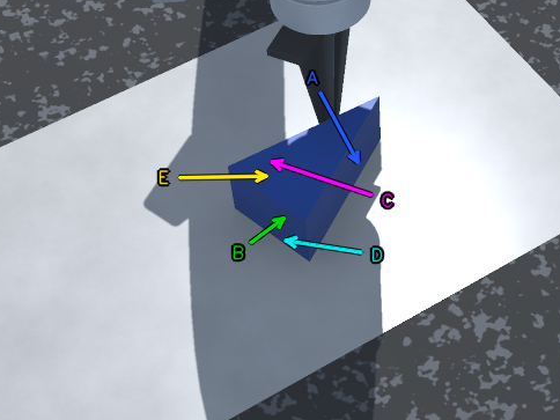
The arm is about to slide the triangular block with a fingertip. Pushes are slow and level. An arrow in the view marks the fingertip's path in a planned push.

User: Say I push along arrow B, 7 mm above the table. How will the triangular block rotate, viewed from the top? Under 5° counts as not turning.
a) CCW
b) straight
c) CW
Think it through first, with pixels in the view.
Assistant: The push goes from [251, 242] to [283, 218].
In the view, it goes mostly right.
The center of mass is at [307, 181]. Projected to the push's height, it's at [308, 194].
The push's line passes through the center of mass.
Pushing right, through the center of mass, slides it with almost no turn.
Answer: b
